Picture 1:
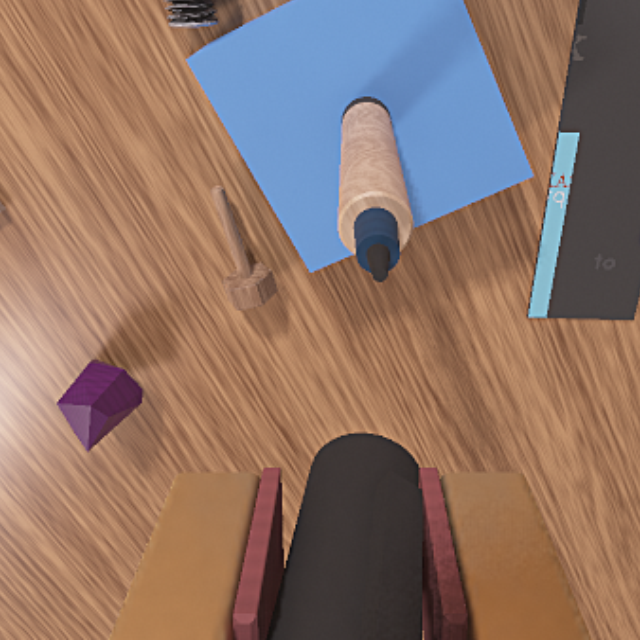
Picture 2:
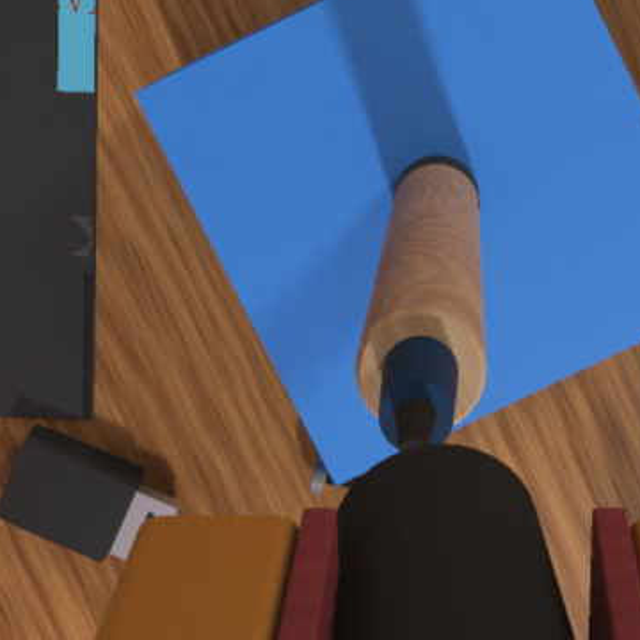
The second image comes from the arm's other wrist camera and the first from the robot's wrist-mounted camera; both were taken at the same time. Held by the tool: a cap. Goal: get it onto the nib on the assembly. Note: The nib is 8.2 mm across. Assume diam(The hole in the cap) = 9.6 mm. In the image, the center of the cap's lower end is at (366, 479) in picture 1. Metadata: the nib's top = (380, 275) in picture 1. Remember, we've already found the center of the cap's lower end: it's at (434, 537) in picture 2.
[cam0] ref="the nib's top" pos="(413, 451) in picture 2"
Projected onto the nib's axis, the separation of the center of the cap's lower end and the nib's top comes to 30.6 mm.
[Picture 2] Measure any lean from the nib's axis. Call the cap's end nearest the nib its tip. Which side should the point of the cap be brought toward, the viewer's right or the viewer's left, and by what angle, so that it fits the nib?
The viewer's right, 8°
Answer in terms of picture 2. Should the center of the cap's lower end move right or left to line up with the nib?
Left
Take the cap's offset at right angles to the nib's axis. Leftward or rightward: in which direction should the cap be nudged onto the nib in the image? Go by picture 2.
Leftward
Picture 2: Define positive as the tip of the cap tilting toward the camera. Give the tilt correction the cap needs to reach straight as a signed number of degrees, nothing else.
-5
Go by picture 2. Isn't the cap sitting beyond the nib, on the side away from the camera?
No
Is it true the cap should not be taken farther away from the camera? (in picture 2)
No
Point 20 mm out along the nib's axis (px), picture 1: (387, 354)
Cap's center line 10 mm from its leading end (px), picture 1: (356, 551)
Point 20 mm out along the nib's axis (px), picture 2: (400, 583)
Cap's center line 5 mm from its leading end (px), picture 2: (442, 592)
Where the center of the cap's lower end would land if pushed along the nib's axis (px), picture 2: (443, 348)
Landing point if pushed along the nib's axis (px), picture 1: (361, 326)
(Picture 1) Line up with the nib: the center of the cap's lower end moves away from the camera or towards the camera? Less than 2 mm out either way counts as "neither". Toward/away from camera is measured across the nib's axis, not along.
Towards
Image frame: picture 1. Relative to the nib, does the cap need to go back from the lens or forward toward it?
Forward toward the lens, 9.5 mm.
